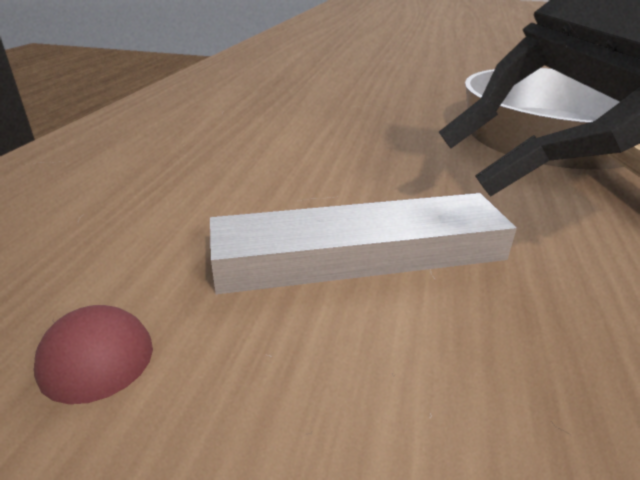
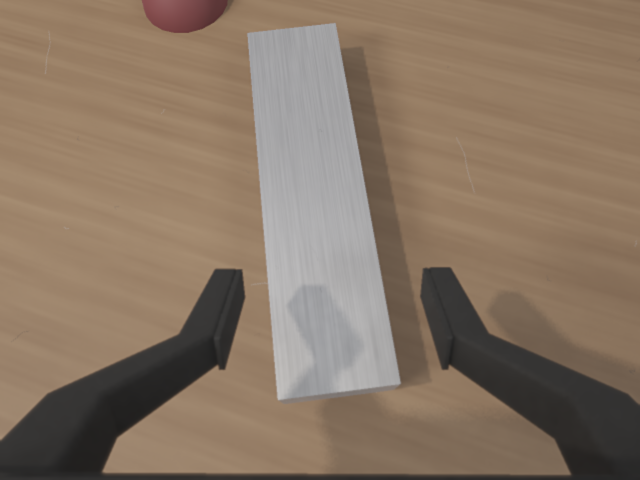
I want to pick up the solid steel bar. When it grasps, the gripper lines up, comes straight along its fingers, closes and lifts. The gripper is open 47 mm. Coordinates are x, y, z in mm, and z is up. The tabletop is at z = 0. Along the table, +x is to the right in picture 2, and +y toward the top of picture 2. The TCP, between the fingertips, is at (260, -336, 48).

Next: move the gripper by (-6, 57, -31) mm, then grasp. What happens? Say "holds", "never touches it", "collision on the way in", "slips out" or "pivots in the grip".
holds
